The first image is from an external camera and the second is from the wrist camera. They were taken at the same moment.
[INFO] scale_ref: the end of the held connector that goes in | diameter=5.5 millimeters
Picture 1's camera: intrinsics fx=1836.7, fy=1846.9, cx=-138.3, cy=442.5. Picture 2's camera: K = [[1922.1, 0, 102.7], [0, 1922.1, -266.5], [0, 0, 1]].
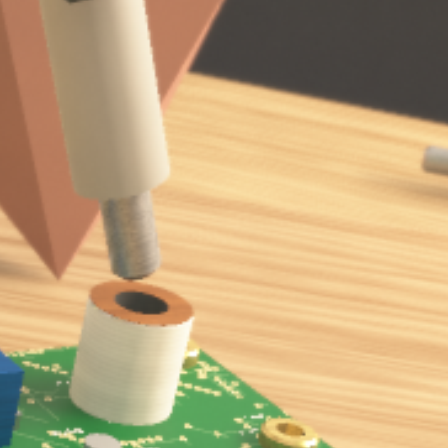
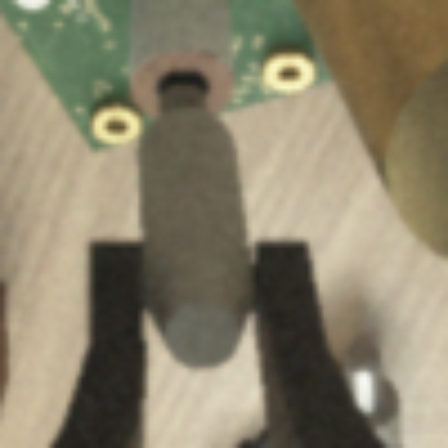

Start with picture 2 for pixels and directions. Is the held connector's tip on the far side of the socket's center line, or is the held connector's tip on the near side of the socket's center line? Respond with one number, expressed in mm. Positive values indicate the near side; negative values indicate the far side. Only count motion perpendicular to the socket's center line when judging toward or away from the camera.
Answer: +1
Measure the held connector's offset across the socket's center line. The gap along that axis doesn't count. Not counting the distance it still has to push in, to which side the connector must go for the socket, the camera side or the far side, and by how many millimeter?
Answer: To the far side, 1 mm.
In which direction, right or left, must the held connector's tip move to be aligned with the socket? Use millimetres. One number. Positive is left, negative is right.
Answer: 0
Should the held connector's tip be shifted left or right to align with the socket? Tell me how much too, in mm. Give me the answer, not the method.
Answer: 0 mm
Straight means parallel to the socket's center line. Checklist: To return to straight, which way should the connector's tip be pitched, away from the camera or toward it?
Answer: The tip should be pitched 20° toward the camera.
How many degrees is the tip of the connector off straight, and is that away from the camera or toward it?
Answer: 20°, away from the camera
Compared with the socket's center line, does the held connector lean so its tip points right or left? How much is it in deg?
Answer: 1 degree left
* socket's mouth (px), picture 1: (141, 303)
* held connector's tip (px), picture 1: (137, 272)
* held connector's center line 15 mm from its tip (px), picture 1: (115, 143)
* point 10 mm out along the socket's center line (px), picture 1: (160, 217)
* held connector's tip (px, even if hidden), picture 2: (182, 104)
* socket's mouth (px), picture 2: (182, 87)
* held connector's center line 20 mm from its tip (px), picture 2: (190, 197)
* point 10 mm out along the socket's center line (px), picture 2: (186, 157)
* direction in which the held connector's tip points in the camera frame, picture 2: [0.00, -0.28, 0.96]
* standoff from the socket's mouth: 4 mm
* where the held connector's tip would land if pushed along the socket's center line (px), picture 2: (181, 79)
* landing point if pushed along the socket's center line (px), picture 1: (130, 302)
